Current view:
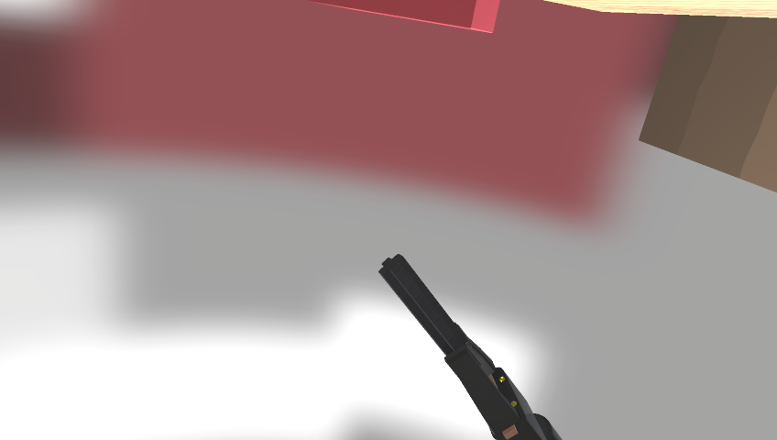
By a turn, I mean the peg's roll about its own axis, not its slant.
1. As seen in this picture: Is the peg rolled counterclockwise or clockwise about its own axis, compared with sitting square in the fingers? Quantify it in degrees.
Counterclockwise, 19°

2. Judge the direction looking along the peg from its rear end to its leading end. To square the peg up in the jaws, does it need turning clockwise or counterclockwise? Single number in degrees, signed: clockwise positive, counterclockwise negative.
-19

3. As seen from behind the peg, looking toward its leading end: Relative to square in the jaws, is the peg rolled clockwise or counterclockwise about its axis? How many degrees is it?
Clockwise, 19°
